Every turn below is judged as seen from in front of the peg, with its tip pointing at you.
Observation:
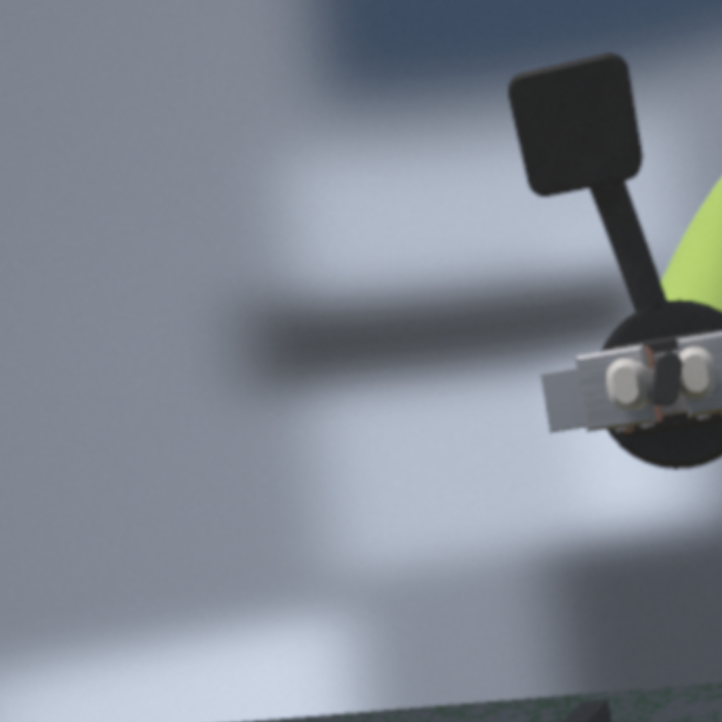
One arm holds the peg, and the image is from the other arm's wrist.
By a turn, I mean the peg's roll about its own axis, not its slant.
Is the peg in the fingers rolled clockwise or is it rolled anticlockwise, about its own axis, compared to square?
Clockwise
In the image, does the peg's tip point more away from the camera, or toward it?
Toward
